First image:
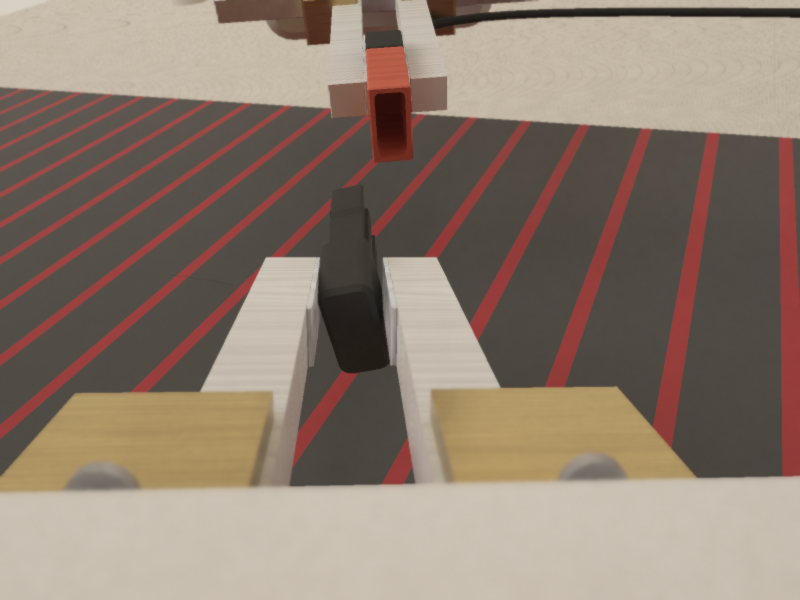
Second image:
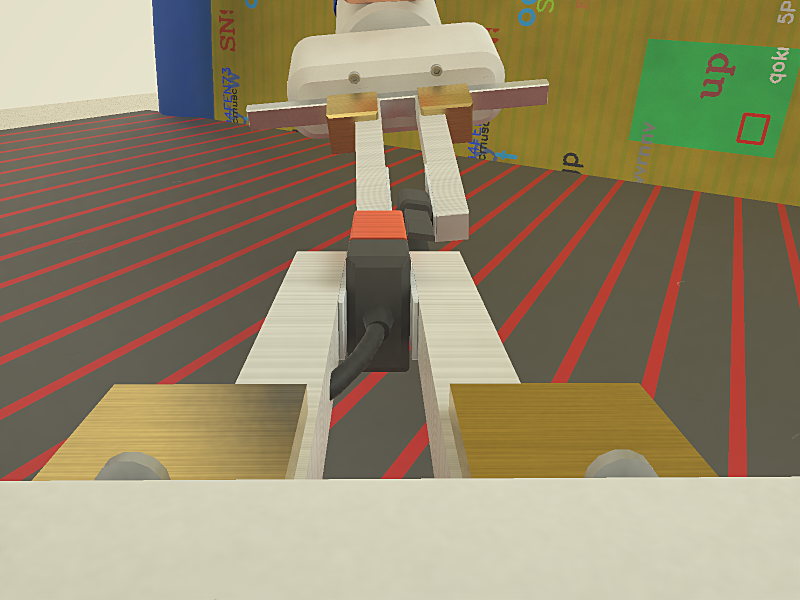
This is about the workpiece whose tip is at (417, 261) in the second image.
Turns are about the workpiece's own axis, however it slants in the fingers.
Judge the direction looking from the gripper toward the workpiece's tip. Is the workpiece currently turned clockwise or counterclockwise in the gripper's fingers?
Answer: Counterclockwise
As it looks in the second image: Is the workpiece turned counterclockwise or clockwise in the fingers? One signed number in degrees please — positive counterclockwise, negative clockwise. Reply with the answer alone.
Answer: -13
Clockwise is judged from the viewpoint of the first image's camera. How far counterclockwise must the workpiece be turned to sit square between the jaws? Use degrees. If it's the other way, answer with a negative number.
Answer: -13
